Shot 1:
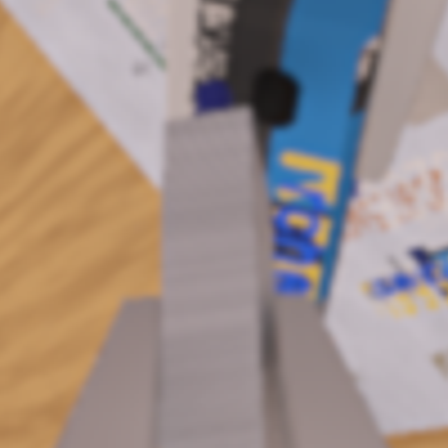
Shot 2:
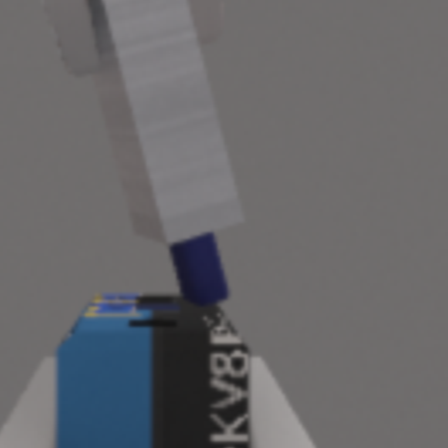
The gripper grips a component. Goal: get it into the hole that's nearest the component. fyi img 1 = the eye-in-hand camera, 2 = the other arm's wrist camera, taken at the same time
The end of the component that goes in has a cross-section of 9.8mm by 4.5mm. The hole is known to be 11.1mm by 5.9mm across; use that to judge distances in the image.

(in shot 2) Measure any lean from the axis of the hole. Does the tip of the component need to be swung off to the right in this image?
No.

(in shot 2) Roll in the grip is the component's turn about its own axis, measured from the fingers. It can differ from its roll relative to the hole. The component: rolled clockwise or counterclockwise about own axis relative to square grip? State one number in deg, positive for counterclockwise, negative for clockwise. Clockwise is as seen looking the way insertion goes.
+10

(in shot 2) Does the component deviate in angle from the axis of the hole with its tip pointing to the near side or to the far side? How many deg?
9° to the far side

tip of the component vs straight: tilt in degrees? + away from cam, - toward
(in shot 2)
+9°

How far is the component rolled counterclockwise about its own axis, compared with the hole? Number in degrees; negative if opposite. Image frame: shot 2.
+16

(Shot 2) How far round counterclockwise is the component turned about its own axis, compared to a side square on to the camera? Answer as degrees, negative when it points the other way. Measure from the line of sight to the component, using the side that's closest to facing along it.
+16
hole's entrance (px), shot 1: [275, 99]
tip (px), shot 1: [216, 107]
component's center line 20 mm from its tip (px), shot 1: [219, 225]
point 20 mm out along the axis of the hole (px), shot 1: [236, 226]
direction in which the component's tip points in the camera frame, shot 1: [-0.02, -0.60, 0.80]
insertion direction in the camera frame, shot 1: [0.24, -0.67, 0.70]
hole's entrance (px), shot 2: [153, 323]
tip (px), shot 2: [205, 297]
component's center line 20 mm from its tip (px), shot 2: [166, 146]
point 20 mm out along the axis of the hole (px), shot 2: [153, 165]
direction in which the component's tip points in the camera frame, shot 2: [0.25, 0.96, 0.08]
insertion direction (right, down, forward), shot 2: [0.00, 1.00, -0.07]
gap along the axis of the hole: 3 mm
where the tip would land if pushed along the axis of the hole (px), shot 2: [206, 322]
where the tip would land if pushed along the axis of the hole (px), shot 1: [222, 88]

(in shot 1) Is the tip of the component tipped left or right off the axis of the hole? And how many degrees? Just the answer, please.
13° left

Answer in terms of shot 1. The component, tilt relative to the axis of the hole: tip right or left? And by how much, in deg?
13° left
